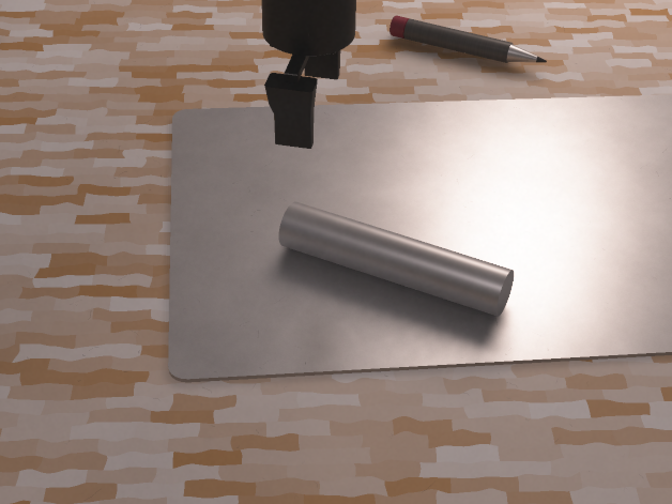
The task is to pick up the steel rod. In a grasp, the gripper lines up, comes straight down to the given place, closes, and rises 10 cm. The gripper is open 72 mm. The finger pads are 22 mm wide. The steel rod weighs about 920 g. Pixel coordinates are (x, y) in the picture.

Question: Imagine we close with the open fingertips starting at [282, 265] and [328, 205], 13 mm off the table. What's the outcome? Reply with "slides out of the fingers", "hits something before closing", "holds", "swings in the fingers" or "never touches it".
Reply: swings in the fingers
